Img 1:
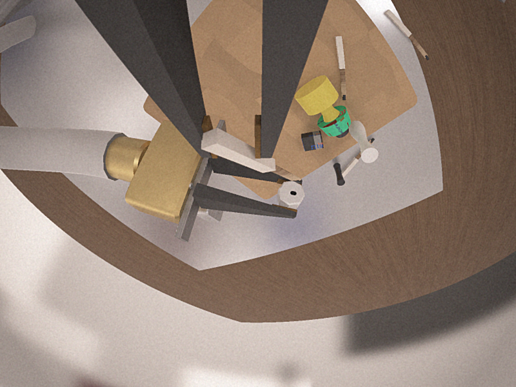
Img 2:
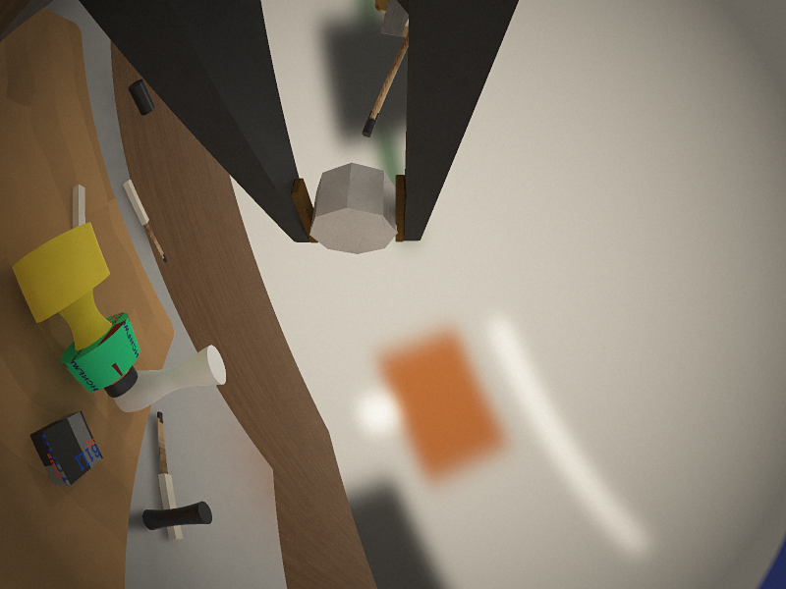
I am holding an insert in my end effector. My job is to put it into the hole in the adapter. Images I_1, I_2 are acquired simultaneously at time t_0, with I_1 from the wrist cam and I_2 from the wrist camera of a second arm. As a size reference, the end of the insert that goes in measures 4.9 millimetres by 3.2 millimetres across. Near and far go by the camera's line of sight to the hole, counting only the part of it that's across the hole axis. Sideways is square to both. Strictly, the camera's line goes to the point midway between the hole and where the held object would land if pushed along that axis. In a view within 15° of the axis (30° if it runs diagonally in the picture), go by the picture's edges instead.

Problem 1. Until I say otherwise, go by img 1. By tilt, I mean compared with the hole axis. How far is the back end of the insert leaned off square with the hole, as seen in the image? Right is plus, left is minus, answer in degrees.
-22°
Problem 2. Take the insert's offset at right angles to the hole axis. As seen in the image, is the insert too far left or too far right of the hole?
Too far right
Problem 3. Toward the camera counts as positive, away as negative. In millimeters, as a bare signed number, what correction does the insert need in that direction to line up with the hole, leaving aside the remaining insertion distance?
-0.7
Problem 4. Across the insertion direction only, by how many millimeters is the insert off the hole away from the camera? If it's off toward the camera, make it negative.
-0.7 mm
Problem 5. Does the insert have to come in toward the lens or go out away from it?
out
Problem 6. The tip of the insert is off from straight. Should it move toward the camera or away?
toward
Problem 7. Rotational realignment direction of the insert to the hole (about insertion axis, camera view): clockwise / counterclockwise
clockwise
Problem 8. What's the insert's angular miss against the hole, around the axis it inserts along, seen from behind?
12 degrees counterclockwise
